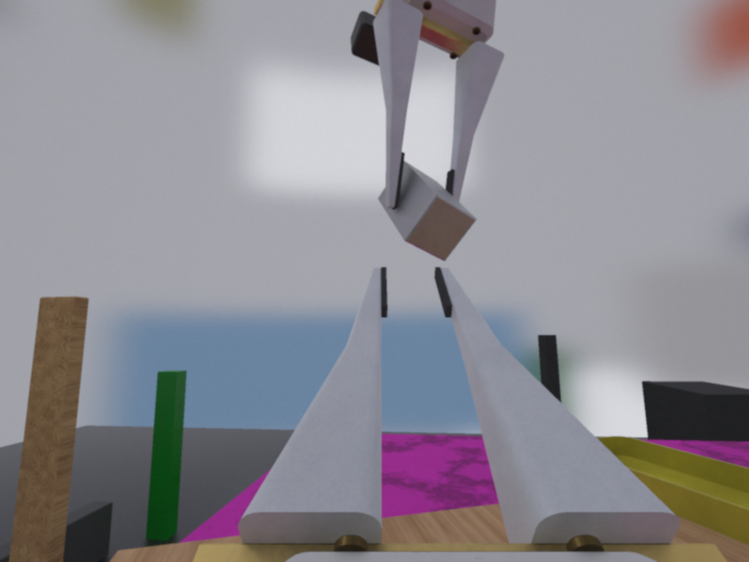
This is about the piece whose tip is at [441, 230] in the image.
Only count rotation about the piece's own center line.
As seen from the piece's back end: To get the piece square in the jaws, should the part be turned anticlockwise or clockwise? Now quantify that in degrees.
clockwise, 13°
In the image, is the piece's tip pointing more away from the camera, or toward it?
toward
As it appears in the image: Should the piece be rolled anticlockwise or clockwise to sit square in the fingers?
anticlockwise
